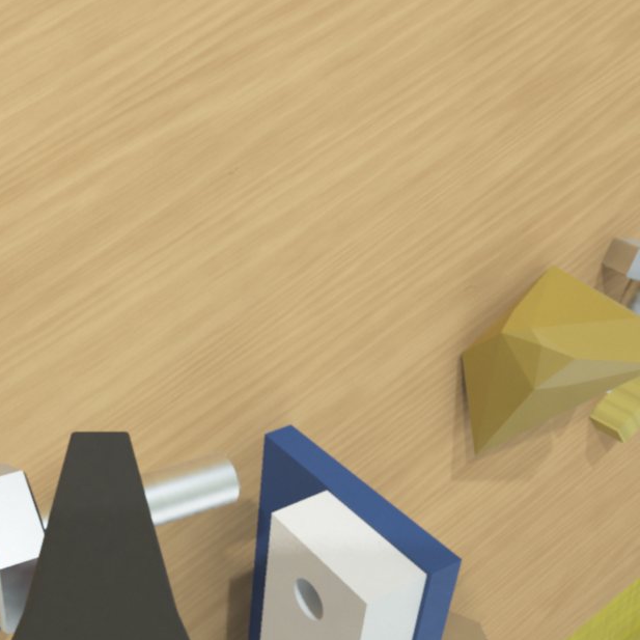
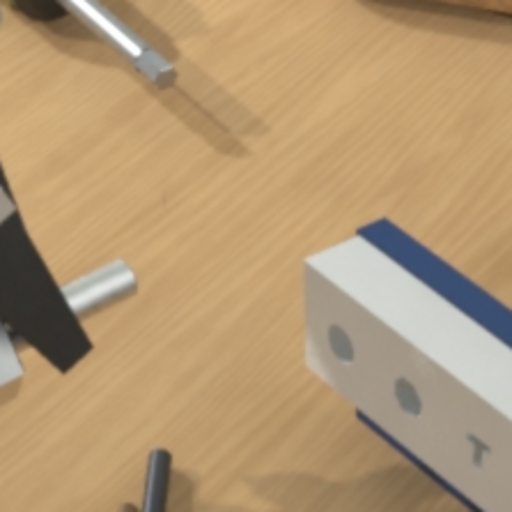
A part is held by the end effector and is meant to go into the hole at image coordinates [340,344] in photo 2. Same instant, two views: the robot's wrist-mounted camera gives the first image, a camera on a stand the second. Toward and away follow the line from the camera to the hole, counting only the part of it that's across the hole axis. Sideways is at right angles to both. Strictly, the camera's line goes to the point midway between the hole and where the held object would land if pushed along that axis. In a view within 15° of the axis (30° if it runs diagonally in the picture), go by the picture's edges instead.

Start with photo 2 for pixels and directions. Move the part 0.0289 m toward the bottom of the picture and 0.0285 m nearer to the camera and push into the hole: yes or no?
No. Swing the part's tail end 3° toward the top of the picture and 3° nearer to the camera, pivoting on its tip. Then make that move, and push it straight in.
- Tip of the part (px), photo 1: (228, 476)
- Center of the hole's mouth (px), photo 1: (308, 599)
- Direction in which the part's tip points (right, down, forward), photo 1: [0.92, -0.22, 0.32]
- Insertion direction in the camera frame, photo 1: [0.89, -0.26, 0.38]
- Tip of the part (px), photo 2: (128, 276)
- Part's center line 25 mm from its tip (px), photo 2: (21, 329)
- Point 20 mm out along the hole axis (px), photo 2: (257, 382)
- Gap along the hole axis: 0.0222 m
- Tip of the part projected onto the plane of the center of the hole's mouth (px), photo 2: (220, 238)
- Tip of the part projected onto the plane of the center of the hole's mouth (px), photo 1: (342, 432)

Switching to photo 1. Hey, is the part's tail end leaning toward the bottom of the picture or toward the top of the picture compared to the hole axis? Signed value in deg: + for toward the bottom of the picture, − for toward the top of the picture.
-4

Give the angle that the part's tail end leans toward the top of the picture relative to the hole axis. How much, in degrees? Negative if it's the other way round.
4

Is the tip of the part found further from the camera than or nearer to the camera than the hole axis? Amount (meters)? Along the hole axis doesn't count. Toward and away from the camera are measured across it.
Nearer, 0.0332 m

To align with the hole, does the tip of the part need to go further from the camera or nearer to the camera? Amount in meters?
Further, 0.0332 m

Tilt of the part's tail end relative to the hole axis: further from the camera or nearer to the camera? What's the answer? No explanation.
Further

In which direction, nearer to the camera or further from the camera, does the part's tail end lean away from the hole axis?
Further
